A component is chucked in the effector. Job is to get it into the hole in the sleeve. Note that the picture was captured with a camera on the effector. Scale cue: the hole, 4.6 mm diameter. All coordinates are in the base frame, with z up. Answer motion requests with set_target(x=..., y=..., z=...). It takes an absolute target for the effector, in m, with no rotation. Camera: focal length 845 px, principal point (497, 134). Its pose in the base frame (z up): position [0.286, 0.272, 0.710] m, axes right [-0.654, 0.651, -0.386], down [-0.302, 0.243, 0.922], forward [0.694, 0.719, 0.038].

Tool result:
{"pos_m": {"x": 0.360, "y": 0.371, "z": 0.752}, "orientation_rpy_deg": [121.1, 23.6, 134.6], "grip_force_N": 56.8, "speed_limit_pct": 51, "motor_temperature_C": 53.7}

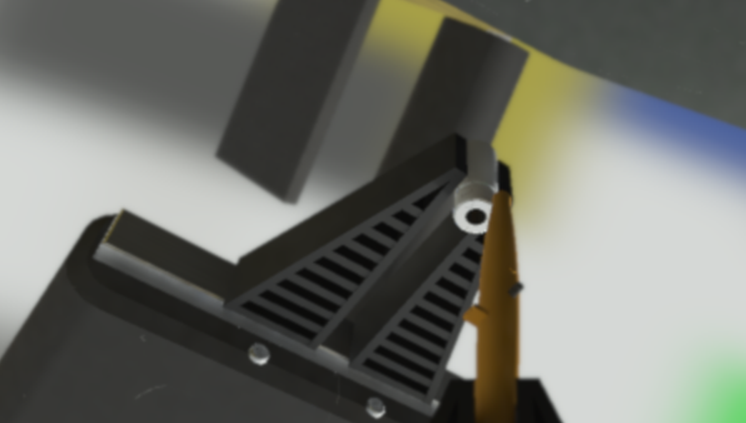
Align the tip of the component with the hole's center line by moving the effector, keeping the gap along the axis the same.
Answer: set_target(x=0.364, y=0.371, z=0.759)
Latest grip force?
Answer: 56.8 N
